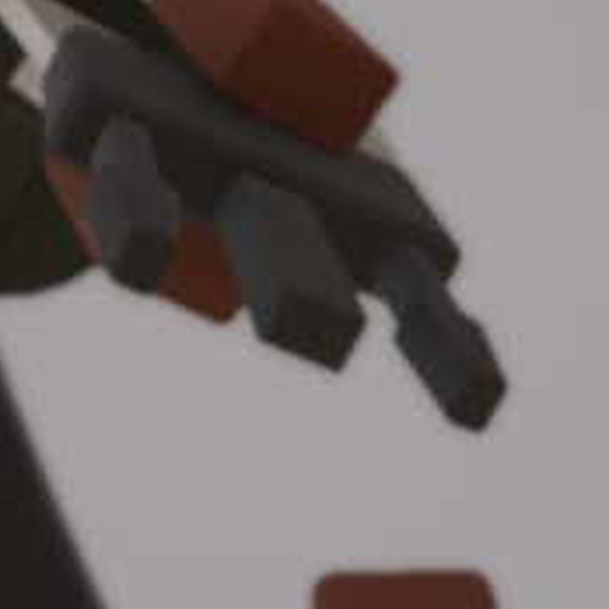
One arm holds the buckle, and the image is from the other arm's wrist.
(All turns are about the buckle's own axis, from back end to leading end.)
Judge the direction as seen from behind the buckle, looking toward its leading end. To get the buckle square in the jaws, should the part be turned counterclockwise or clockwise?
Counterclockwise
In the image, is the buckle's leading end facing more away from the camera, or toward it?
Toward
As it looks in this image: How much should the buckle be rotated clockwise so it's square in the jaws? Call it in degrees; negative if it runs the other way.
7.4
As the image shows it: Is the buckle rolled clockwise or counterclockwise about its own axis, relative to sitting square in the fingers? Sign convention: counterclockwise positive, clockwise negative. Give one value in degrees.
7.4
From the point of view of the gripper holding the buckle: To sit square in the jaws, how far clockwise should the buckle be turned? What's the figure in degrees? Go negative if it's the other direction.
-7.4
